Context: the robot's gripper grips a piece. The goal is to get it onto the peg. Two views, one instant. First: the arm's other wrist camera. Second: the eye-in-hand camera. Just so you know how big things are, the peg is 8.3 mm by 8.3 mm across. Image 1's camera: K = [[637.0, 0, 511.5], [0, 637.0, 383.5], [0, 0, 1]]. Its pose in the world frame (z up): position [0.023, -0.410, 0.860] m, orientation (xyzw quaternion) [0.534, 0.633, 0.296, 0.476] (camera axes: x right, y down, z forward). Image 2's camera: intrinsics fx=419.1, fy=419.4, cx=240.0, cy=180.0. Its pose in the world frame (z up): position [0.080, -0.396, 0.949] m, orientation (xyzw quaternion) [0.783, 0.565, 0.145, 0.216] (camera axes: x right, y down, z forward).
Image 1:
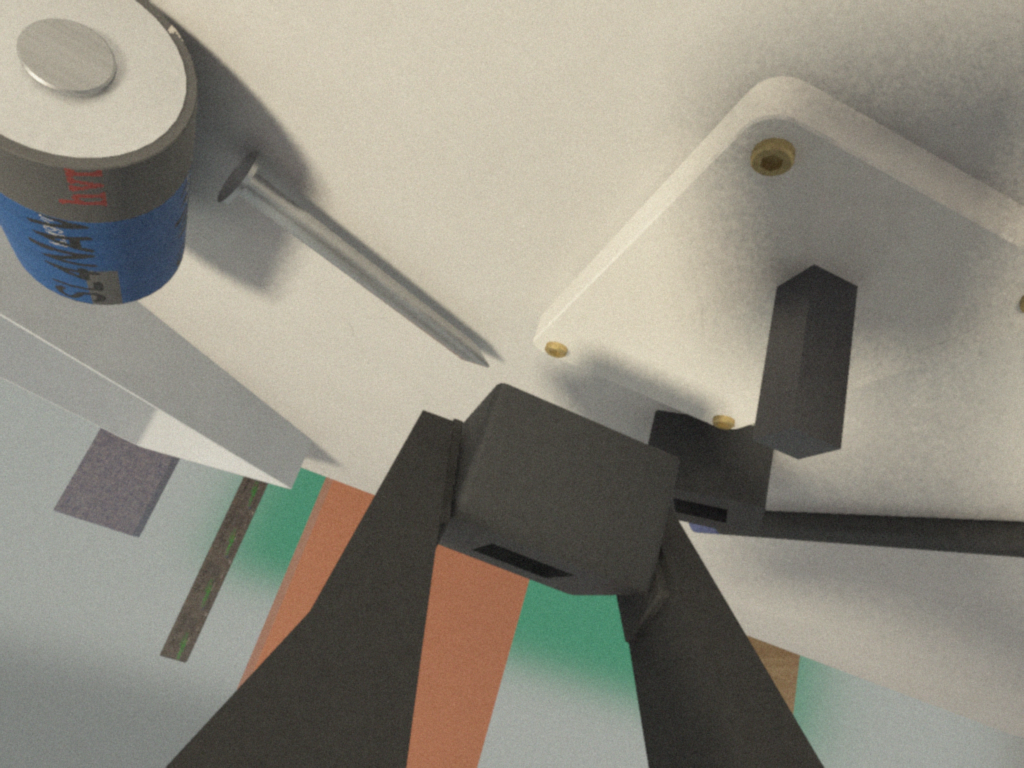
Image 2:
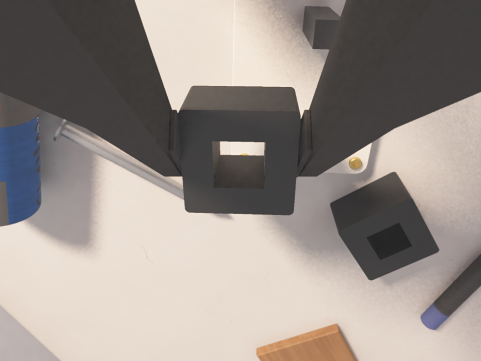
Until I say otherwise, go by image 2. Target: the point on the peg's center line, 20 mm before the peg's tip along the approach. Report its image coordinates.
[341, 51]
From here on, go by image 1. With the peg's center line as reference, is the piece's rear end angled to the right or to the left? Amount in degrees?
left, 1 degree
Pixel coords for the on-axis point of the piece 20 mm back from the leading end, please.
[524, 551]
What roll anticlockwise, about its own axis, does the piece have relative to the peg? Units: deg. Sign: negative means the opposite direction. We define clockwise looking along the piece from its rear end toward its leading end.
+2
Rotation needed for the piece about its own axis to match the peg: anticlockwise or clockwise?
clockwise
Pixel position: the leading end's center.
[557, 443]
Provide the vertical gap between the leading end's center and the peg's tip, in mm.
2.5 mm
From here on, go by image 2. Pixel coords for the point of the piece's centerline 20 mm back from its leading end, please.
[239, 162]
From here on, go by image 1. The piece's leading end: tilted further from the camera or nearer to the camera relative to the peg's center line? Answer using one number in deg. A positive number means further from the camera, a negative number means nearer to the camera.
+1
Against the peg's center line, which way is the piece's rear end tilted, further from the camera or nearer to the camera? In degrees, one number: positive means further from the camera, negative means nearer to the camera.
-1
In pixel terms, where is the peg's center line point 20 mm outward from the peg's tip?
[776, 583]
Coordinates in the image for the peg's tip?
[795, 444]
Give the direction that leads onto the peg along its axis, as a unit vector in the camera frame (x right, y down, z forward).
[0.29, -0.88, 0.37]
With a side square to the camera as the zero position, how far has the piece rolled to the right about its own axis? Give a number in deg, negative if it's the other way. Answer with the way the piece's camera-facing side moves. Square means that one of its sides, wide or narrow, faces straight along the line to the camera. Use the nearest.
+16
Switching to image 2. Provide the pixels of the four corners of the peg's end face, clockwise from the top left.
[315, 19], [344, 20], [340, 49], [312, 49]
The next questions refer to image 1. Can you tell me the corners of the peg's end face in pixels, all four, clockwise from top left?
[752, 439], [791, 427], [841, 449], [798, 459]
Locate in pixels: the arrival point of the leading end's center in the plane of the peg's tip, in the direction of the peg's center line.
[561, 430]
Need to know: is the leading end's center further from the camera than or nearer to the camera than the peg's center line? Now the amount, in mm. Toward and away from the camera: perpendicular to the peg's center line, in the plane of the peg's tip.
further, 17.0 mm
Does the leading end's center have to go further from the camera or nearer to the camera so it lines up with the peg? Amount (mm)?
nearer, 17.0 mm
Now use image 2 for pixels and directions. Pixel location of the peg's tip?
[328, 34]
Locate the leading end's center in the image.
[242, 134]
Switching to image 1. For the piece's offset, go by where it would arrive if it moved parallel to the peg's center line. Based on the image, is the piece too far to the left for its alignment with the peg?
Yes
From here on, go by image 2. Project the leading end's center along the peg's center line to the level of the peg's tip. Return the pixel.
[242, 131]
